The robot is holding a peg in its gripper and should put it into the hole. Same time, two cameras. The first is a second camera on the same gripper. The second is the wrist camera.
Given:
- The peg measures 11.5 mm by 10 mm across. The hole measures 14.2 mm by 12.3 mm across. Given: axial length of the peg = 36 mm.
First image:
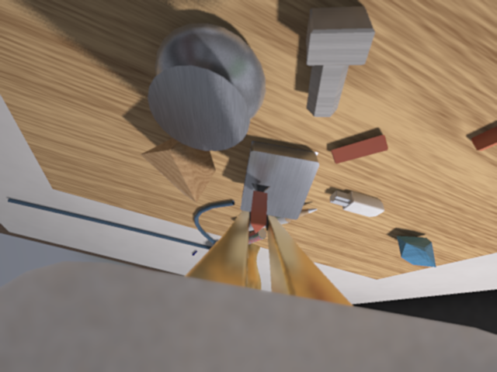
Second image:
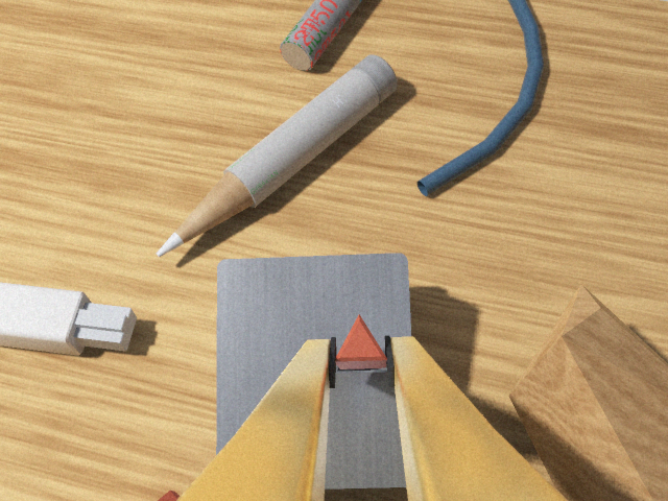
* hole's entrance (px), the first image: (260, 189)
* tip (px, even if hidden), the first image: (259, 194)
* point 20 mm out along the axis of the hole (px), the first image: (258, 205)
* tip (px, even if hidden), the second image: (362, 355)
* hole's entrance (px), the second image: (362, 354)
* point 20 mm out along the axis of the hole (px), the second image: (361, 349)
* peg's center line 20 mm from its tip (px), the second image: (361, 350)
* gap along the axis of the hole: 7.9 mm
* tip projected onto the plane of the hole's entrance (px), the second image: (363, 357)
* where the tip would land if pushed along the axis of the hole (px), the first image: (260, 188)
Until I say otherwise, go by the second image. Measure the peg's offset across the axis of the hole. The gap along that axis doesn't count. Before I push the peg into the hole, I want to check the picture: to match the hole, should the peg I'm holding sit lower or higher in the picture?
higher
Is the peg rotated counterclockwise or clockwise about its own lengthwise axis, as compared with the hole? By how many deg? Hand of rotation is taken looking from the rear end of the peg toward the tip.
0.0 degrees
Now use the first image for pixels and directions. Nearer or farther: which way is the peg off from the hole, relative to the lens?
Nearer
